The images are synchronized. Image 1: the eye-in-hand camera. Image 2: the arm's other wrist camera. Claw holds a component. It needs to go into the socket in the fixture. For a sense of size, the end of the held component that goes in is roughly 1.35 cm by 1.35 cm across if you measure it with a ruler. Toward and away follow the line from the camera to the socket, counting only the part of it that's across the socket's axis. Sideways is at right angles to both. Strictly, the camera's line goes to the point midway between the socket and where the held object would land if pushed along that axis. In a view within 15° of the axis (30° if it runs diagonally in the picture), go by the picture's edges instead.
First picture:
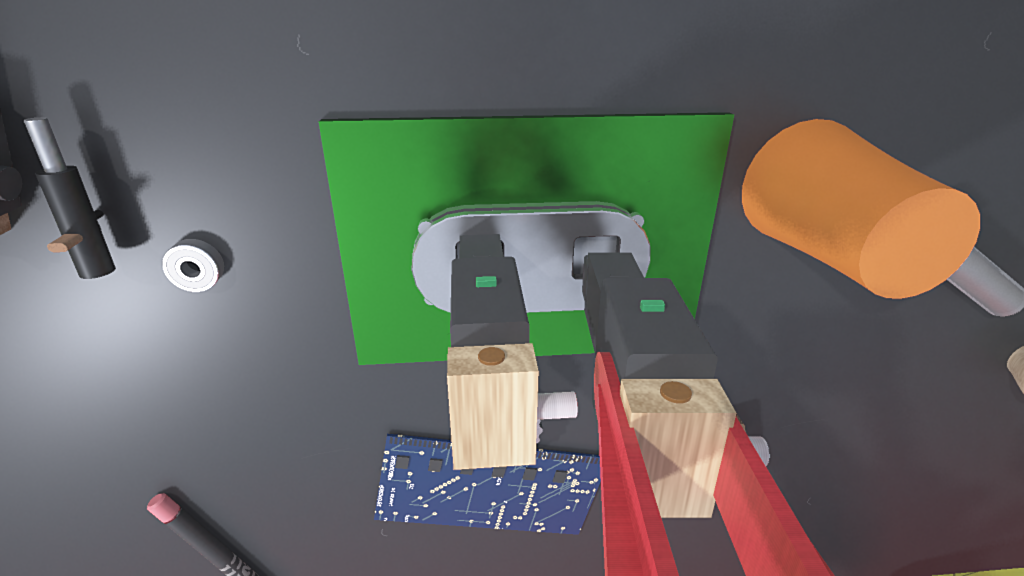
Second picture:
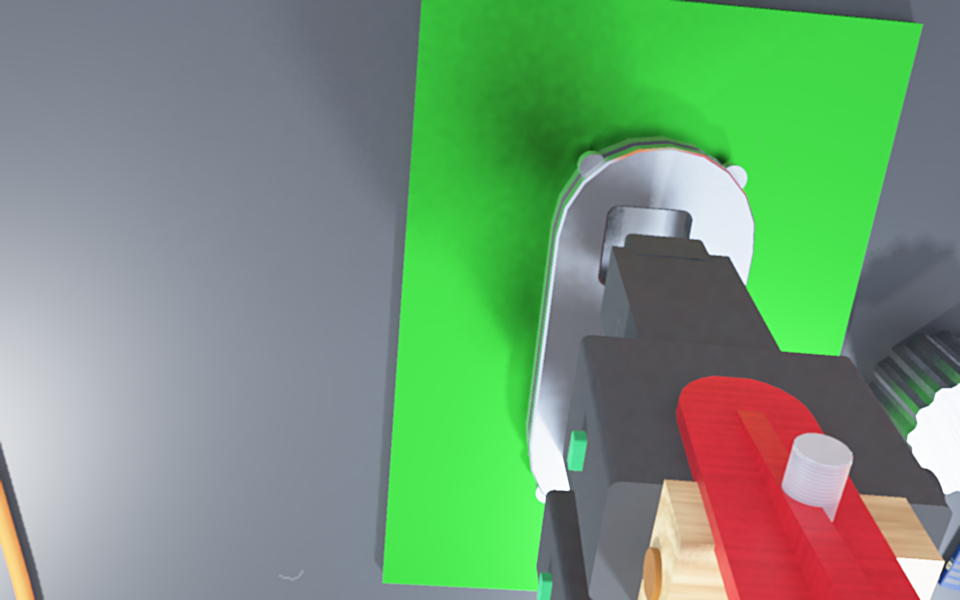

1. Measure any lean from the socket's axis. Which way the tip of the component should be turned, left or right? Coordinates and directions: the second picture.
It should be turned to the left.
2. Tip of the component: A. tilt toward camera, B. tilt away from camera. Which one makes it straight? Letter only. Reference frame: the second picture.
B
